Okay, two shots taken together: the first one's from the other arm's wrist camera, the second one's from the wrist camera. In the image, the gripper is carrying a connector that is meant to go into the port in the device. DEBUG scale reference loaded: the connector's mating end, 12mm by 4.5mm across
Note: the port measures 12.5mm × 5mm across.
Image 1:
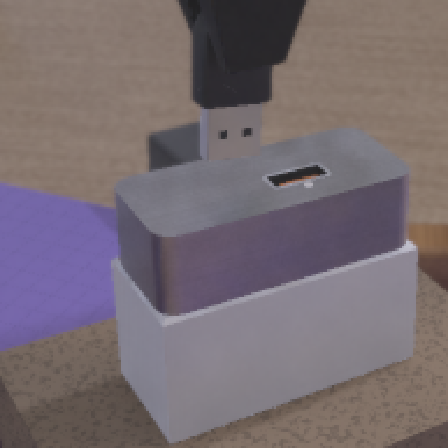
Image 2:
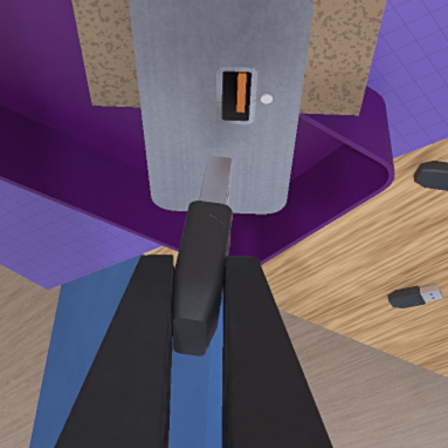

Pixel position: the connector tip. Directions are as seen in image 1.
(230, 155)
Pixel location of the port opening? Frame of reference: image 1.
(297, 175)
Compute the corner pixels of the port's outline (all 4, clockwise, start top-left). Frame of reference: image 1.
(265, 177), (317, 164), (328, 174), (276, 187)
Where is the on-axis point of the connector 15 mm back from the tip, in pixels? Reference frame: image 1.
(231, 87)
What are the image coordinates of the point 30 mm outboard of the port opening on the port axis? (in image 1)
(295, 48)
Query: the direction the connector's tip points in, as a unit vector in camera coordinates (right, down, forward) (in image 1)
[-0.08, 0.95, 0.31]
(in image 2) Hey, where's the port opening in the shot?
(236, 96)
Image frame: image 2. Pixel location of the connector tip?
(219, 178)
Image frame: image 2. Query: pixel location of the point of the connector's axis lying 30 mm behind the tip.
(192, 320)
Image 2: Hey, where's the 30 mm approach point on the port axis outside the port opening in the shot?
(230, 244)
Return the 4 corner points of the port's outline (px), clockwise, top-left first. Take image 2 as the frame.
(222, 70), (252, 71), (249, 121), (221, 120)
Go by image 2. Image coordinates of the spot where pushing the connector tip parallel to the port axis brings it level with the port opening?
(220, 147)
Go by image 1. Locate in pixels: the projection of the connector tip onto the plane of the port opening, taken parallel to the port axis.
(231, 186)
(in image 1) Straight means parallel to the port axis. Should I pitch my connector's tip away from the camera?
Yes.
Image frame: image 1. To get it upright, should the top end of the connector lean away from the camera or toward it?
toward
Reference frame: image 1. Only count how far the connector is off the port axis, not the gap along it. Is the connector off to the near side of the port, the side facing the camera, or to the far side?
near
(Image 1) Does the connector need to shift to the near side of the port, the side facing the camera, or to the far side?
far
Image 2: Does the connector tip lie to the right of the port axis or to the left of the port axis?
Left
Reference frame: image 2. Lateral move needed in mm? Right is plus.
2.4 mm
